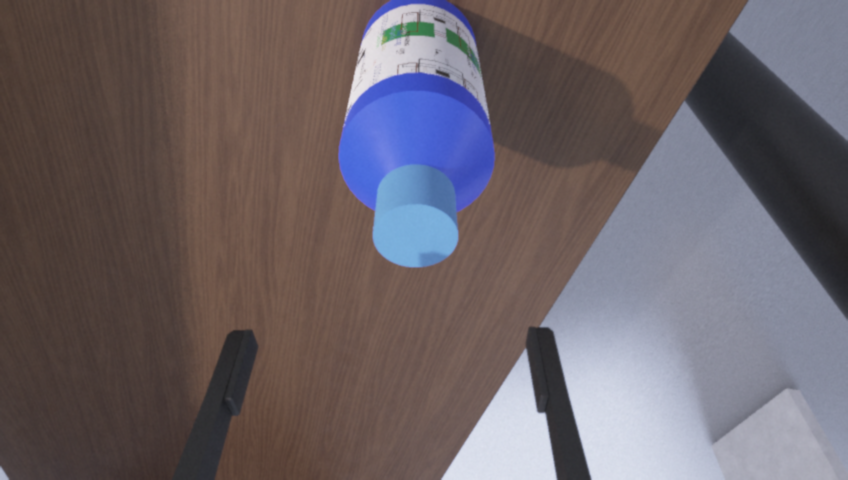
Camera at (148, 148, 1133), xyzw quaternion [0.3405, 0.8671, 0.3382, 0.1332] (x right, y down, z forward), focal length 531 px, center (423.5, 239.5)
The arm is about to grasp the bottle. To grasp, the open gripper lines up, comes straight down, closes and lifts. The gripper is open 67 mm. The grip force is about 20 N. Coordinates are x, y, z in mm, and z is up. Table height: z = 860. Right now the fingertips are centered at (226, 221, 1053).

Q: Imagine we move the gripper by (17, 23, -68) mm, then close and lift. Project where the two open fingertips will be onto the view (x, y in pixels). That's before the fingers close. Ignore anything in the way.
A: (322, 236) and (499, 234)

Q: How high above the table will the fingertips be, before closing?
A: 124 mm

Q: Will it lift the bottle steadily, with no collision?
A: No.

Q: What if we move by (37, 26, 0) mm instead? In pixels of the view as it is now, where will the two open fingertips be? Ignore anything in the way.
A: (255, 425) and (476, 423)

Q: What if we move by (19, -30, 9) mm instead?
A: (86, 343) and (384, 340)
